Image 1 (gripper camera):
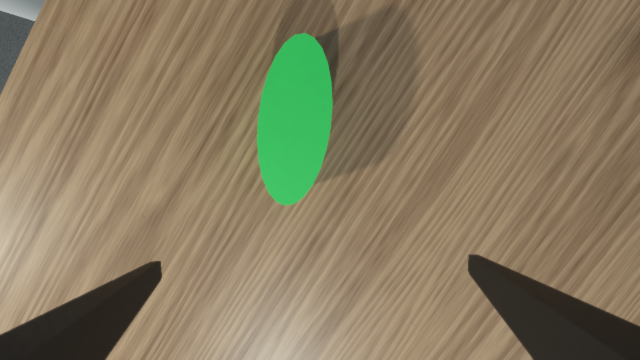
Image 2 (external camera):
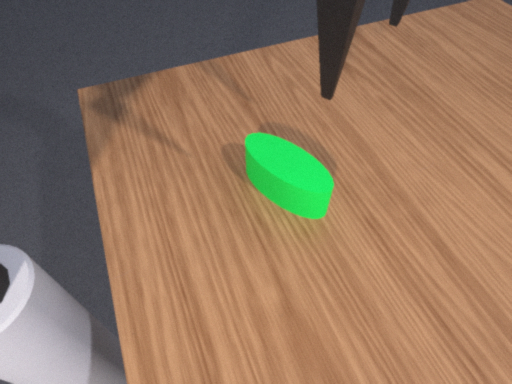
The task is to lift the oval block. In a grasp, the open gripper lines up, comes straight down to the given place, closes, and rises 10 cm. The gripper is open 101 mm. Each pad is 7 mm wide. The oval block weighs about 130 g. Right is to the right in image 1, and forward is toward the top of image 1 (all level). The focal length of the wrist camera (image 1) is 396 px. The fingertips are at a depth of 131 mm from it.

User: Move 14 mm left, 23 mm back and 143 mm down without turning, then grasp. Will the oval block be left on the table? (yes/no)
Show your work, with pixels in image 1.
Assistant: Open fingertips: [220, 217] and [366, 214]
Their height above the table: 13 mm
Way in: clear.
Between the pads: nothing. They close 11 mm to the side of it.
Answer: yes

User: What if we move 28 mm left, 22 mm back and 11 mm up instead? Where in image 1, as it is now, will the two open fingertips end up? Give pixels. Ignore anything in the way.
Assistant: [60, 351] and [386, 343]

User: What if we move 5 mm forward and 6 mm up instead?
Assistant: [152, 260] and [476, 254]

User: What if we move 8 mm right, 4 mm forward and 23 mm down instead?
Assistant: [203, 234] and [466, 229]

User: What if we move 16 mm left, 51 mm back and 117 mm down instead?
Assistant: [210, 271] and [367, 267]

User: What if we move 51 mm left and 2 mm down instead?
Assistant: [8, 267] and [313, 260]

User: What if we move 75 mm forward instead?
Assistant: [143, 27] and [485, 23]
